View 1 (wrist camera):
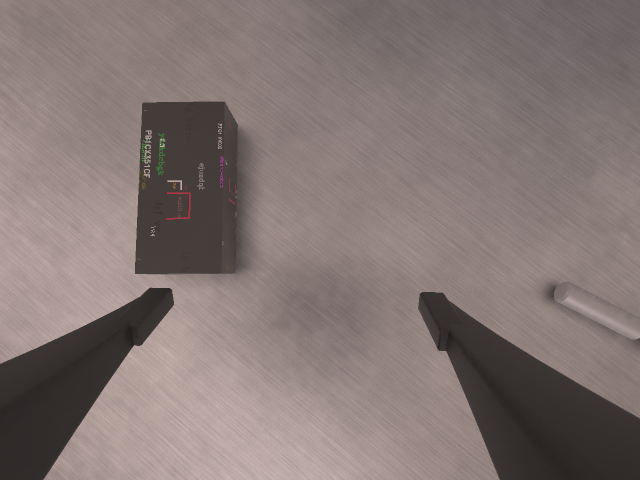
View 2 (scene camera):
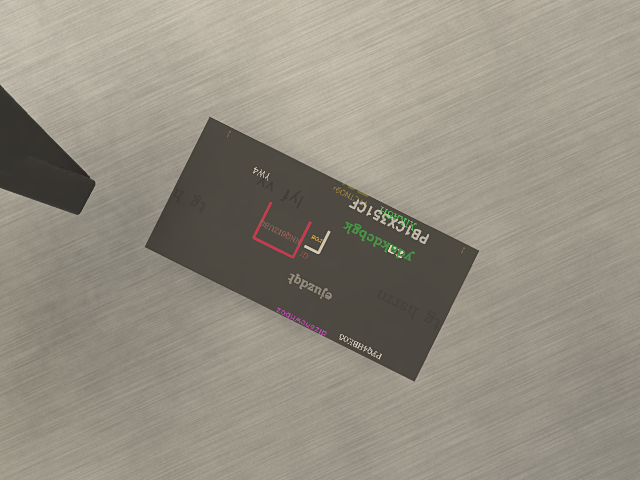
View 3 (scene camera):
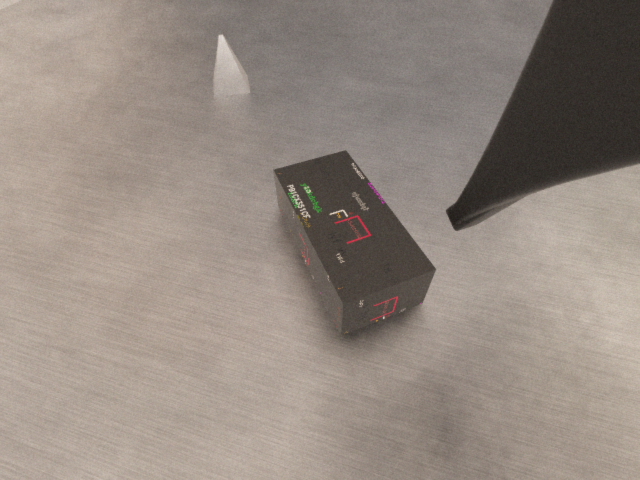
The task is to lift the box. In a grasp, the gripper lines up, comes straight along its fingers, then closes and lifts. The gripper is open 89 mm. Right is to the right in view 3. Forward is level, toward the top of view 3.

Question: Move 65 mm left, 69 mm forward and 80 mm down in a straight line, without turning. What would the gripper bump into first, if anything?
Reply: The box
